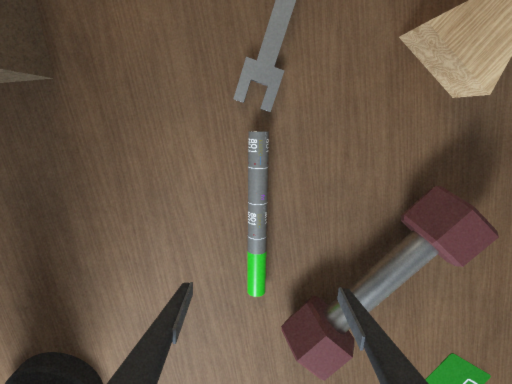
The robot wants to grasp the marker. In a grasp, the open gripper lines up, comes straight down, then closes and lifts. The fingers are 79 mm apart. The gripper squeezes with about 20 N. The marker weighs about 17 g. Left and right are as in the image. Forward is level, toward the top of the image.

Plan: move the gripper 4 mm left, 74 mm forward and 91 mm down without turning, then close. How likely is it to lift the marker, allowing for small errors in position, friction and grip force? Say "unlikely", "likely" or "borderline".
likely
